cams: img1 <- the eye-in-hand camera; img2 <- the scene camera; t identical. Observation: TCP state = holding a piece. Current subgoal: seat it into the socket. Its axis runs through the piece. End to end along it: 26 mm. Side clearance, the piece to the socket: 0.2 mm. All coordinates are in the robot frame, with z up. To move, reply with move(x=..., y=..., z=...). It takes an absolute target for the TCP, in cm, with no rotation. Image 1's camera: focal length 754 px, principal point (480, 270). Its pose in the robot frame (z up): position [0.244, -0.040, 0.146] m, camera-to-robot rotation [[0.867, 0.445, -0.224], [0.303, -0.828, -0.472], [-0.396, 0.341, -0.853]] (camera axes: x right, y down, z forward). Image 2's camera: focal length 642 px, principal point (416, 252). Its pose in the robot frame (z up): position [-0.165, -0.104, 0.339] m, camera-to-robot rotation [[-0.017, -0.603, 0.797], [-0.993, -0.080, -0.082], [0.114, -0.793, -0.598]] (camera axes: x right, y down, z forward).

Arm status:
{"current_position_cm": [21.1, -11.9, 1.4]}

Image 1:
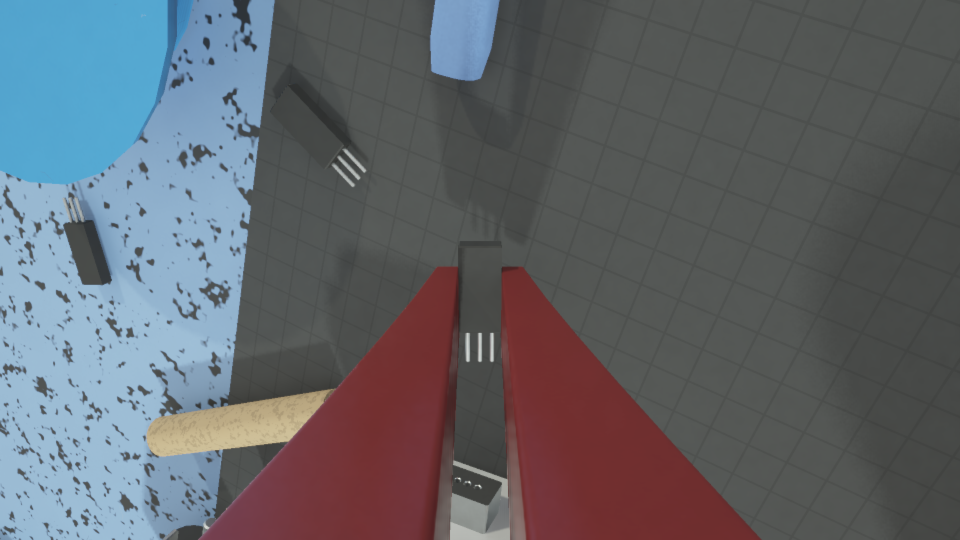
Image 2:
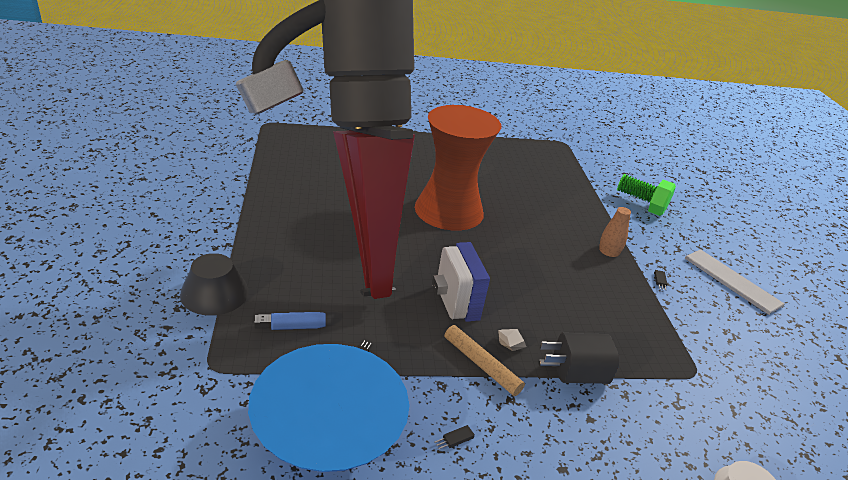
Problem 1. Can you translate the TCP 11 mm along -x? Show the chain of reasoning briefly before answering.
Now at [21.1, -11.9, 1.4]
Move by [-1.1, 0.0, 0.0]
x: 21.1 - 1.1 = 20.0
y: -11.9 + 0.0 = -11.9
z: 1.4 + 0.0 = 1.4
Final answer: move(x=20.0, y=-11.9, z=1.4)
